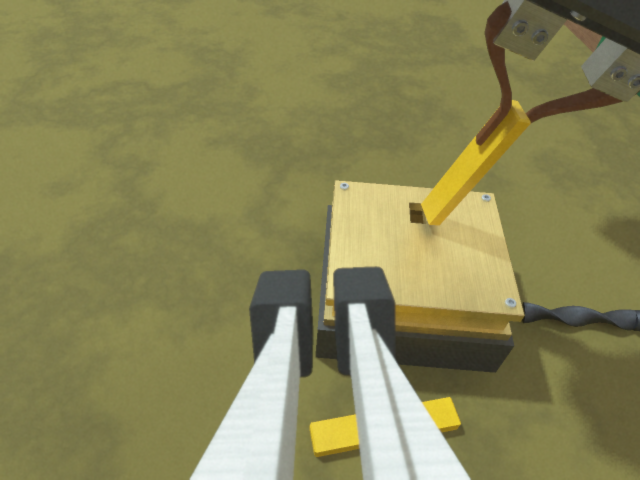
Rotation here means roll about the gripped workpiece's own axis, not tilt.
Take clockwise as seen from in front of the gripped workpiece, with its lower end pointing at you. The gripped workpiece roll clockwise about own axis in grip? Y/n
yes

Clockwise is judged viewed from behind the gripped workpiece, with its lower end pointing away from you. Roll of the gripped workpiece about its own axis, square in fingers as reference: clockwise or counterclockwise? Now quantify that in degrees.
16 degrees counterclockwise

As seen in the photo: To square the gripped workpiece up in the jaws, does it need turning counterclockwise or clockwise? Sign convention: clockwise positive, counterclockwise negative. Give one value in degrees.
16
